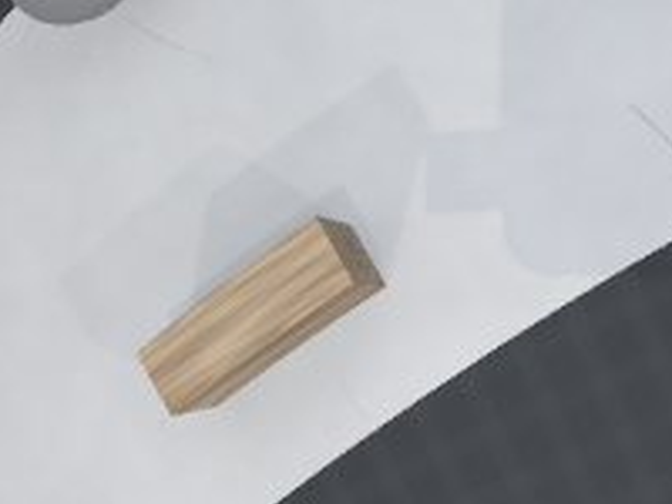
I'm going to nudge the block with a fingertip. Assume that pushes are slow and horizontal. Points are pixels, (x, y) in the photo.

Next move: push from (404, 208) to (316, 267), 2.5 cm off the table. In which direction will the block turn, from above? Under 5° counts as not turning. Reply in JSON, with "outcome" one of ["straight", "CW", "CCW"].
{"outcome": "straight"}

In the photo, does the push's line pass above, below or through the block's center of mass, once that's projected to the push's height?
Through it
